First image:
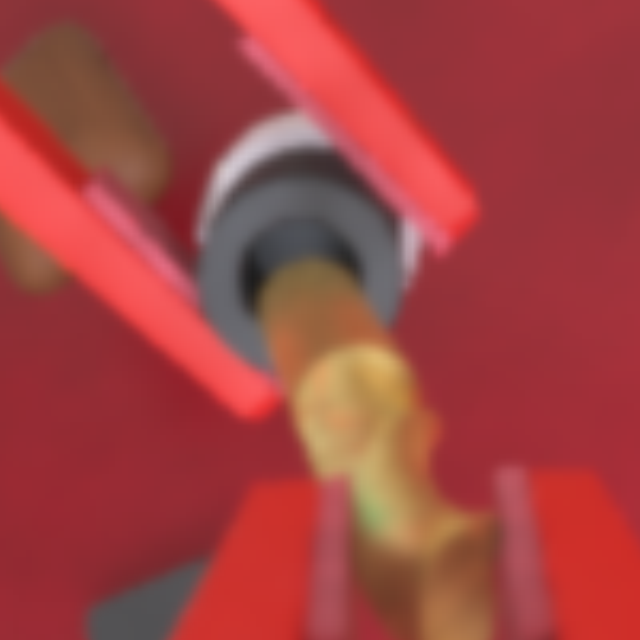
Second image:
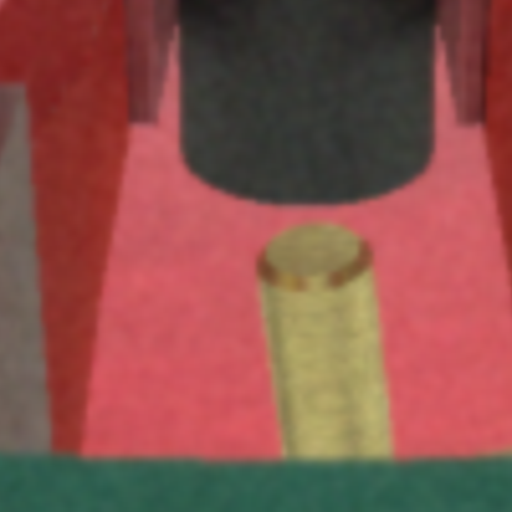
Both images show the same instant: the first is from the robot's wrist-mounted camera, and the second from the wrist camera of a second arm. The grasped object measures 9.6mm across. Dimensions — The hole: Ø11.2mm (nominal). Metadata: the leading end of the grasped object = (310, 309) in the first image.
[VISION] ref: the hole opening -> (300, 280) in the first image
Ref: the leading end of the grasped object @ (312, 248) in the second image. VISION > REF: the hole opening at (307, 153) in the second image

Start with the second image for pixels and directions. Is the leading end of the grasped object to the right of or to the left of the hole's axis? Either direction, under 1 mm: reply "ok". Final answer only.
ok
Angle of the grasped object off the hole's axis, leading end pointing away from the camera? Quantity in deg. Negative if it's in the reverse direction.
-6
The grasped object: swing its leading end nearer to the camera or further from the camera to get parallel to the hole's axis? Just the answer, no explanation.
Further
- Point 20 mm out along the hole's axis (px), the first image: (290, 328)
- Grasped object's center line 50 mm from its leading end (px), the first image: (389, 468)
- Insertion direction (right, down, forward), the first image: [0.03, -0.28, 0.96]
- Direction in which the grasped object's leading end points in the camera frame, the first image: [-0.11, -0.28, 0.95]
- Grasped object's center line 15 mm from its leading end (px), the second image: (330, 392)
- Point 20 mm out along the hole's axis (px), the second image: (307, 371)
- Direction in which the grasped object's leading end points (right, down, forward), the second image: [-0.10, -0.93, -0.36]
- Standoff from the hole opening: 9.2 mm
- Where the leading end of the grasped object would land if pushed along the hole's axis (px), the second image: (312, 145)
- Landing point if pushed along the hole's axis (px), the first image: (313, 288)
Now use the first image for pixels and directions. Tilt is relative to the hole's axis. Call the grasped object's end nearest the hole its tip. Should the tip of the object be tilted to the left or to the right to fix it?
The tip should be tilted to the right.
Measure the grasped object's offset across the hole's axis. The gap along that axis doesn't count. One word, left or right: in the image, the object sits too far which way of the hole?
right
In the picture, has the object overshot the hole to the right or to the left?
It has overshot to the right.
